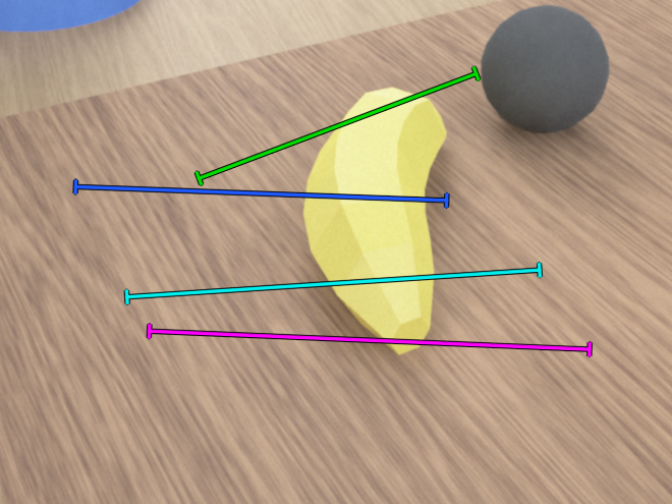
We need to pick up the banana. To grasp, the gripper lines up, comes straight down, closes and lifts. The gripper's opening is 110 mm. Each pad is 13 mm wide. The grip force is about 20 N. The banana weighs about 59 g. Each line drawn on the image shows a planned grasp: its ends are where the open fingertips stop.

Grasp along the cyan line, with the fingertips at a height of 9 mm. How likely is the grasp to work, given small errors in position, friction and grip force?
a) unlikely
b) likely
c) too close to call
b
